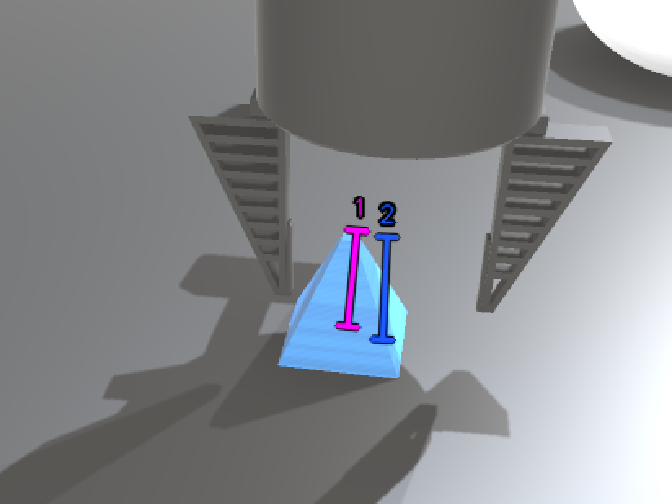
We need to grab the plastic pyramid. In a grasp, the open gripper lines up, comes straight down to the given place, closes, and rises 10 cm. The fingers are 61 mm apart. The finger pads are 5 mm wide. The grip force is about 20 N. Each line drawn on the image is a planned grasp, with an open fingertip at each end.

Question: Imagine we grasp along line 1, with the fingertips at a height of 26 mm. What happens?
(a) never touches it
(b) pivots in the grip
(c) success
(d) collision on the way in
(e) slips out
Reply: c
